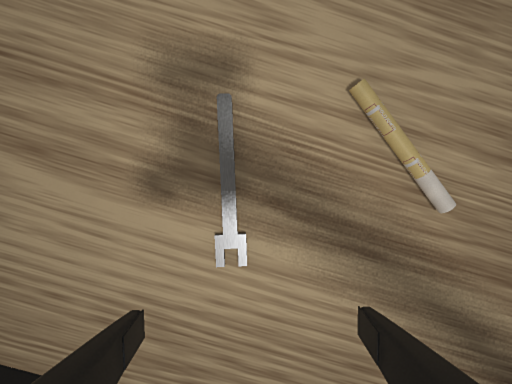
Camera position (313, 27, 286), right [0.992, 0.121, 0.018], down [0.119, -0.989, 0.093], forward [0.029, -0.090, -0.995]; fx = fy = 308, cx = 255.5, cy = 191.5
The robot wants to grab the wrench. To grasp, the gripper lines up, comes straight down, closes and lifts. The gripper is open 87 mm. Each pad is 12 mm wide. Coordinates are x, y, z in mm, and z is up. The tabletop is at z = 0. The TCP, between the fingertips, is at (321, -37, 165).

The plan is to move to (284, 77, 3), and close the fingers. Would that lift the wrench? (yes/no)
yes

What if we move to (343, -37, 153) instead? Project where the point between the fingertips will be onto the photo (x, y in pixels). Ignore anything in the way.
(299, 313)

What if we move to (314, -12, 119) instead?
(243, 234)

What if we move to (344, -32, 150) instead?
(303, 300)

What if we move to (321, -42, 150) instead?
(250, 316)

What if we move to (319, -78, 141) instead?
(238, 374)

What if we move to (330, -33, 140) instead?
(270, 289)

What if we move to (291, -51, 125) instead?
(193, 302)
